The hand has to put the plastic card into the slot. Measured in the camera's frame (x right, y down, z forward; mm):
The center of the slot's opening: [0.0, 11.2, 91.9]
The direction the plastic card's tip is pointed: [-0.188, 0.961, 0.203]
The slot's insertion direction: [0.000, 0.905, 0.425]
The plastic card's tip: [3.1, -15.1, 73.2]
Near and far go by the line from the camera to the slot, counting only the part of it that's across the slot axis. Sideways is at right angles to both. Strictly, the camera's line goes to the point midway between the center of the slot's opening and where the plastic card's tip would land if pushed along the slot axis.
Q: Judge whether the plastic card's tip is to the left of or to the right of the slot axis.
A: Right
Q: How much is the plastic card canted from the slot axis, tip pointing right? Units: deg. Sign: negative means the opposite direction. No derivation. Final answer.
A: -11
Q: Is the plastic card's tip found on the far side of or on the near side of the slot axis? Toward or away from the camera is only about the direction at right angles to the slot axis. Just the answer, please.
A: Near side
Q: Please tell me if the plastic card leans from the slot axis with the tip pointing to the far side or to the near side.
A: Near side
